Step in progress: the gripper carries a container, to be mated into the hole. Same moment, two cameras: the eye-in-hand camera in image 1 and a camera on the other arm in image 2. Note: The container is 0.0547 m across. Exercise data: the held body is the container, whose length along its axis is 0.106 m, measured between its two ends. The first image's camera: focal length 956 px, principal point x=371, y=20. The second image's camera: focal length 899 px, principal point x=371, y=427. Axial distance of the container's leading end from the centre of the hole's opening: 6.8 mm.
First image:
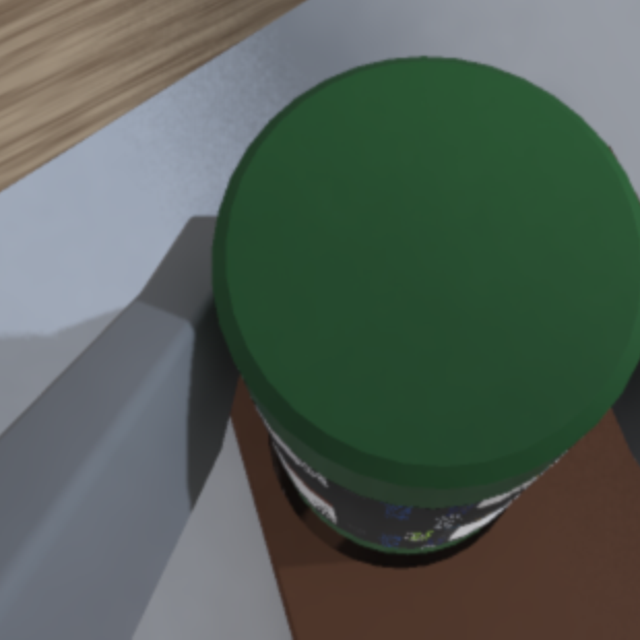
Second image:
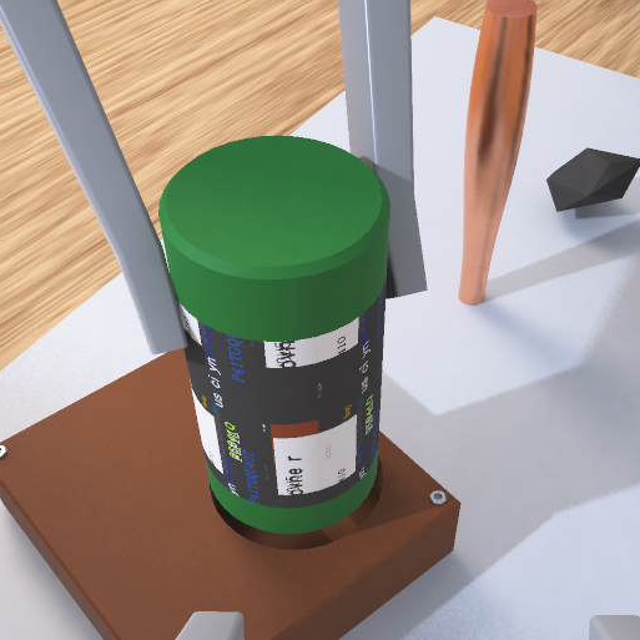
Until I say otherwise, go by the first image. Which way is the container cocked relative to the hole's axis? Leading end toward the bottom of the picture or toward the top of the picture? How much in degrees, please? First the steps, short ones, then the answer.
Leading end at x=404, y=409
50 mm back along its center line: x=414, y=352
If it were straight, that would be at x=415, y=353
The difference has a component of 1.4 px toward the top of the picture
At about 6.02 px/mm, that's 1.4 / 6.02 = 0.2 mm
Its tail end leans asin(0.2 / 50) = 0° that way
So: 0°
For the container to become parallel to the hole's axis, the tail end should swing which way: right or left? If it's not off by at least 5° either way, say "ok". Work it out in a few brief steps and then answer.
Leading end at x=404, y=409
50 mm back along its center line: x=414, y=352
If it were straight, that would be at x=415, y=353
The difference has a component of 1.6 px left
At about 5.83 px/mm, that's 1.6 / 5.83 = 0.3 mm
Its tail end leans asin(0.3 / 50) = 0° that way
So: ok
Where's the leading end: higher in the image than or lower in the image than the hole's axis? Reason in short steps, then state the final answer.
Leading end at x=404, y=409, hole at x=398, y=419
Gap along the axis ≈ 6.8 mm
Pushed straight in, it lands at x=402, y=415
Its miss has a component of 3.8 px toward the top of the picture
Scale that way ≈ 4.82 px/mm
Offset = 3.8 / 4.82 = 0.8 mm
So: higher
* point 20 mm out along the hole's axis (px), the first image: x=401, y=401
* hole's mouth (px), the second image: x=296, y=476
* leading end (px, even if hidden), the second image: x=293, y=466
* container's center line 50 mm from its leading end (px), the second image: x=286, y=359
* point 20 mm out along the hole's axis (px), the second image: x=293, y=438
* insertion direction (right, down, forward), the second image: [-0.02, 0.64, 0.77]
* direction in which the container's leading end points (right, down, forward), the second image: [-0.03, 0.64, 0.77]
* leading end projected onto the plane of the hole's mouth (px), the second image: x=294, y=478
